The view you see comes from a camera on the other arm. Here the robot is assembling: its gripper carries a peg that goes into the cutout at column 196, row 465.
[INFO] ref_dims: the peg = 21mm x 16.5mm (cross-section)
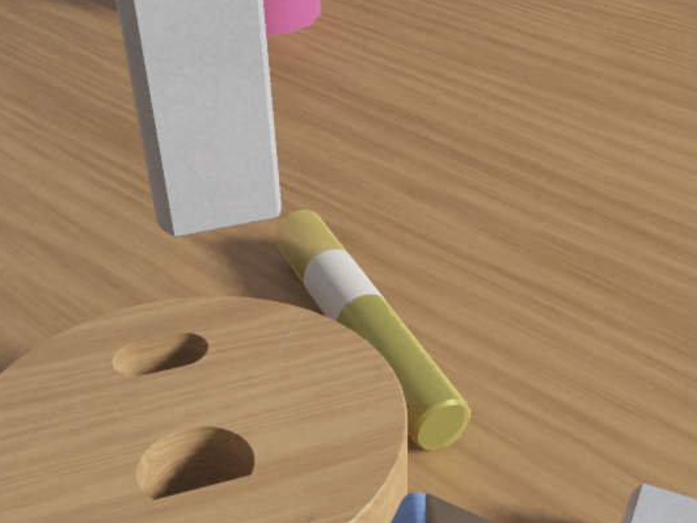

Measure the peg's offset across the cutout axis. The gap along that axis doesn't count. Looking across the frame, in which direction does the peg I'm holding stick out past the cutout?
To the right.

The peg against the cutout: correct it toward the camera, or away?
toward the camera
